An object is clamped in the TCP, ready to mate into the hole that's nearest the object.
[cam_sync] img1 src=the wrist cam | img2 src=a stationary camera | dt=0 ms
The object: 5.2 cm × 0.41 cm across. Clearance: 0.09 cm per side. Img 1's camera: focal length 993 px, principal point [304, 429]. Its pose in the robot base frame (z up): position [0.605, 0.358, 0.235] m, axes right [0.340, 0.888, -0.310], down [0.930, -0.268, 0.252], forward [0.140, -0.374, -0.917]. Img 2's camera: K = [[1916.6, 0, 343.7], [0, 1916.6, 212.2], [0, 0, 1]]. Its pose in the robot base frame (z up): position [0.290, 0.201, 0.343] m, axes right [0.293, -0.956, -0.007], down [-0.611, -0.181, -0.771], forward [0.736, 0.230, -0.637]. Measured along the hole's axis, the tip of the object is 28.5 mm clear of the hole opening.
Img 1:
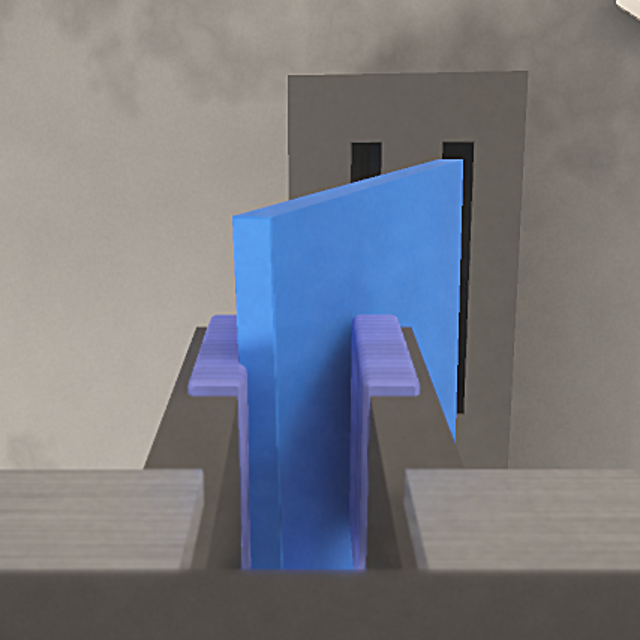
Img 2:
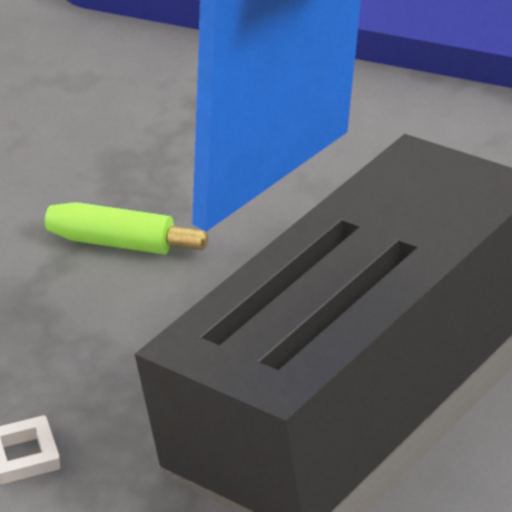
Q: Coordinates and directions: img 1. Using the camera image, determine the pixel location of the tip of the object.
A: [447, 315]

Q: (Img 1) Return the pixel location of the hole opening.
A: [453, 282]

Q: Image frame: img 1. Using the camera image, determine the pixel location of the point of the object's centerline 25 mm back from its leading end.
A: [407, 349]

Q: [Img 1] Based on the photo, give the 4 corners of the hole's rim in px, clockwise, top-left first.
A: [442, 142], [474, 141], [463, 414], [434, 413]

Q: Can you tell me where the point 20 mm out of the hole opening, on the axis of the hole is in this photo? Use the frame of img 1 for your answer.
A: [449, 296]

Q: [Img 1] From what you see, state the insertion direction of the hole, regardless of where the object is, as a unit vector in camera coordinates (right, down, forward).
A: [0.18, -0.26, 0.95]

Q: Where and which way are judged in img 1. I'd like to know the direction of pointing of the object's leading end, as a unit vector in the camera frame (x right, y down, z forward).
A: [0.36, -0.31, 0.88]

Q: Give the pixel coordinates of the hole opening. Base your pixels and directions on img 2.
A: [282, 279]

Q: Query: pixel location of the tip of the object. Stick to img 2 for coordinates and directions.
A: [272, 177]

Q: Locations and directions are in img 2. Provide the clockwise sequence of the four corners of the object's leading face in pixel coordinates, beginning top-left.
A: [192, 224], [334, 125], [347, 132], [205, 232]

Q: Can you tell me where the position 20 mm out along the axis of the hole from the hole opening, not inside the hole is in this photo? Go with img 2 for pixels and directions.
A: [271, 211]

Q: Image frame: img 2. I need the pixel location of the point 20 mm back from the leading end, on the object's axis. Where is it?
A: [277, 107]

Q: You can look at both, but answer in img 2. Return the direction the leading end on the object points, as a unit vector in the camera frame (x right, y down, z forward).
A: [-0.08, 0.78, 0.63]

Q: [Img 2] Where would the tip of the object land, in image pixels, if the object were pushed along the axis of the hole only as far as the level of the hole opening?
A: [288, 274]

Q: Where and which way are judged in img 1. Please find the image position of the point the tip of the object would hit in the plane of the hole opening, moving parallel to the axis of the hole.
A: [453, 293]

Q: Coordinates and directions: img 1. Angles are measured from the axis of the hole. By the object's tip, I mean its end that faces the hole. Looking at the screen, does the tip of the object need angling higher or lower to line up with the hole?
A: Lower

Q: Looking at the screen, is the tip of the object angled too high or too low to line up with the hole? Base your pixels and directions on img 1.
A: Too high

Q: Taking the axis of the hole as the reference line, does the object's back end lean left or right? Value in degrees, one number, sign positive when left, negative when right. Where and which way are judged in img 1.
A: 11

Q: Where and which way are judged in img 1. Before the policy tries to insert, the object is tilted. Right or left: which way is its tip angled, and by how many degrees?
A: Right, 11 degrees

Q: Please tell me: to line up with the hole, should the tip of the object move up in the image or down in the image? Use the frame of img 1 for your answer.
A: Up

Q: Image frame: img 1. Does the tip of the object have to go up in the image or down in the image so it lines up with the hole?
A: Up

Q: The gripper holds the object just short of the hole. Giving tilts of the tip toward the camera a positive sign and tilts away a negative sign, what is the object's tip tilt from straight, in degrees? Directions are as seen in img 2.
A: -5°

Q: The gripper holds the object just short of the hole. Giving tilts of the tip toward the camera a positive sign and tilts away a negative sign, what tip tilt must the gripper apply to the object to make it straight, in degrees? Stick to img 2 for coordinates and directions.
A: +5°
